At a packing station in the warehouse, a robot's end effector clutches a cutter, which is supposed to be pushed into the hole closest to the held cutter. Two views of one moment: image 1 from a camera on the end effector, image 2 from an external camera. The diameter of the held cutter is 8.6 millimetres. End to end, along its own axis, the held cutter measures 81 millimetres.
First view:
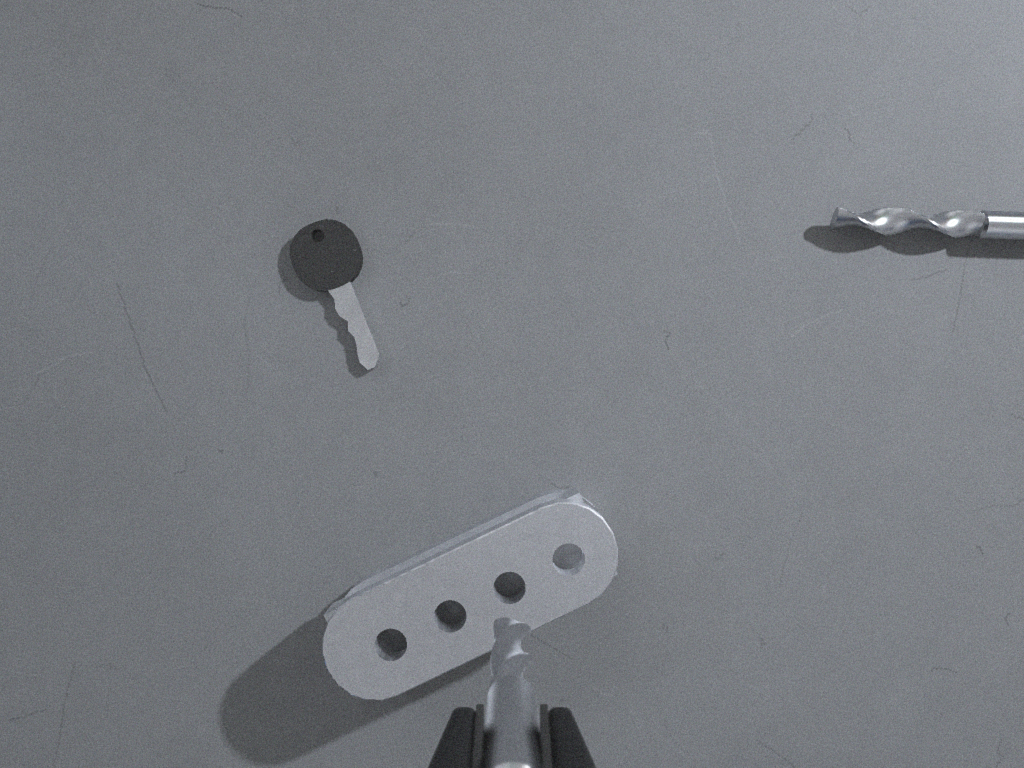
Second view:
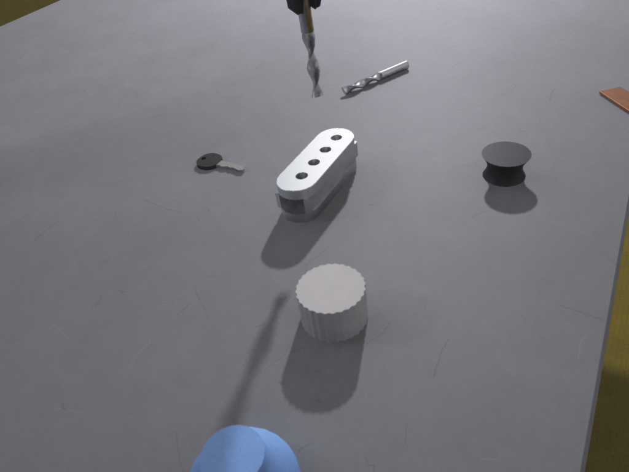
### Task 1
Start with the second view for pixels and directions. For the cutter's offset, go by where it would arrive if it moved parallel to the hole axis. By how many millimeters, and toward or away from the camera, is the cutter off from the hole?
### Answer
1 mm away from the camera.
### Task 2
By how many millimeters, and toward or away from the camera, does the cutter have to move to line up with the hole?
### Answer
1 mm toward the camera.
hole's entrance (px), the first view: (509,587)
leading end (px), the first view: (512,627)
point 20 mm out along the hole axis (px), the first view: (510,607)
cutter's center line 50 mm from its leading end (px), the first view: (512,709)
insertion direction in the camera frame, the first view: [-0.02, 0.00, 1.00]
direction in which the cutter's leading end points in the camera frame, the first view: [0.00, 0.01, 1.00]
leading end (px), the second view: (317,96)
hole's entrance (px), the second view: (325,149)
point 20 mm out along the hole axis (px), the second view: (322,125)
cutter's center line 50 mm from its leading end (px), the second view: (306,24)
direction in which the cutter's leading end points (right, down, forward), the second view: [0.15, 0.77, 0.62]
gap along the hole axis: 43 mm
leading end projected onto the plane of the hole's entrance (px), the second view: (324,148)
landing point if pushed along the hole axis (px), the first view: (509,582)
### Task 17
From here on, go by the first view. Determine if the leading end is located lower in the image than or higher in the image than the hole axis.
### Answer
higher
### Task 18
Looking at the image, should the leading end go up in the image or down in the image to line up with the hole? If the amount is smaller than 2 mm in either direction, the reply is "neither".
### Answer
neither
